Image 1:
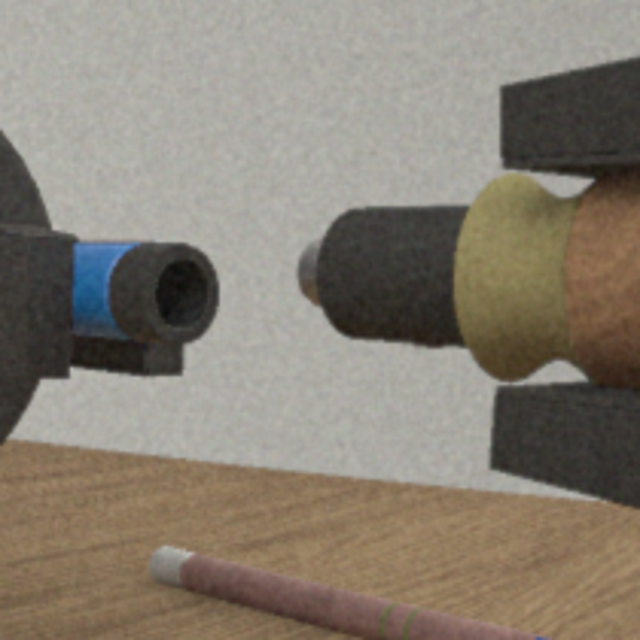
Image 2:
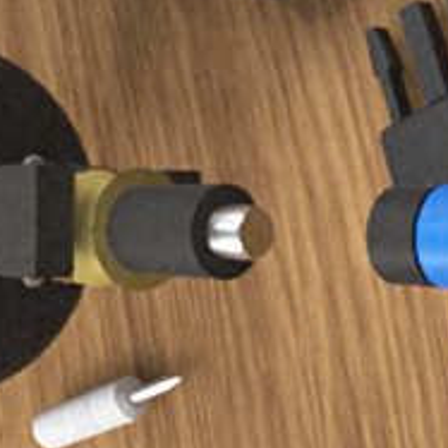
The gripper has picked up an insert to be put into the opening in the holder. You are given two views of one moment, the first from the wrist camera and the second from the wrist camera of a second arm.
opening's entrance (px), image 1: [182, 294]
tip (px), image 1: [319, 272]
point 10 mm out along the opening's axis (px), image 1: [242, 297]
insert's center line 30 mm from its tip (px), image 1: [562, 279]
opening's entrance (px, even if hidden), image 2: [397, 235]
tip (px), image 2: [256, 232]
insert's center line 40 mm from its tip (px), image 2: [85, 228]
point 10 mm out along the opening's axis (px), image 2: [335, 233]
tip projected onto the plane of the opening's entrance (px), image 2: [381, 236]
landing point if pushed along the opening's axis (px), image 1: [184, 268]
